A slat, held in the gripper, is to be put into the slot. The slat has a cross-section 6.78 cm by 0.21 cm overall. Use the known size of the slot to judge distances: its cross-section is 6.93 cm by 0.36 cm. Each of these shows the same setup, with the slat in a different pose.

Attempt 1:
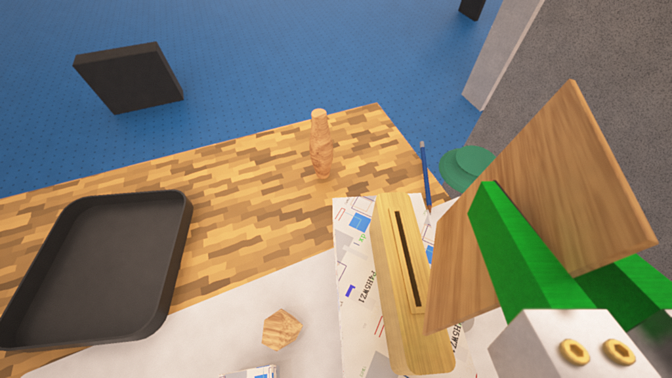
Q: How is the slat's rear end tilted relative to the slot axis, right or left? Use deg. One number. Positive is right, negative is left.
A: 10

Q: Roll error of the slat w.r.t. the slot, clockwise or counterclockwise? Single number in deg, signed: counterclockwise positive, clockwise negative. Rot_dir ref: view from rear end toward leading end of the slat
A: -25

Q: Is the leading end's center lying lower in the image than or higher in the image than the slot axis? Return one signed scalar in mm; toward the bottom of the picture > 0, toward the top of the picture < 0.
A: 23.0

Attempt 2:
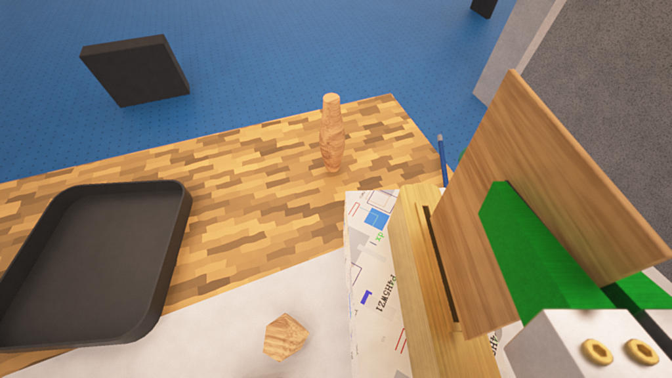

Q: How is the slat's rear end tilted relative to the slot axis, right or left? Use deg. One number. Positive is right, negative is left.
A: 0

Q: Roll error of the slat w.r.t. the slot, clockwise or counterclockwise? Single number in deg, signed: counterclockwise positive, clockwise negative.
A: -1

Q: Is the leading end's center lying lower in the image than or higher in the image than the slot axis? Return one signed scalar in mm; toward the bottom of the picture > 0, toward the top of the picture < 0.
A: 9.6
